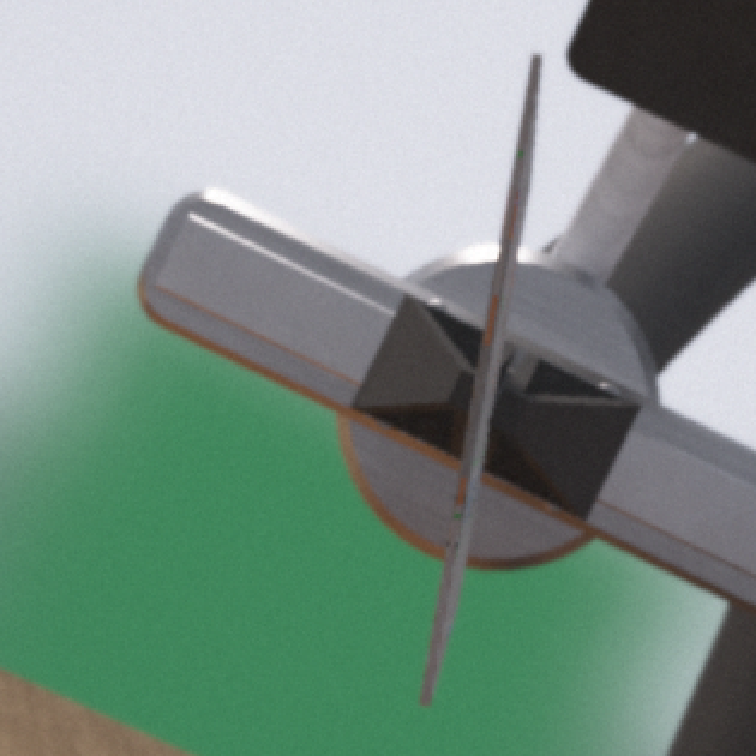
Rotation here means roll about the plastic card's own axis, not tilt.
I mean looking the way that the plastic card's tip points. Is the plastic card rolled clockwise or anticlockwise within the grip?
clockwise
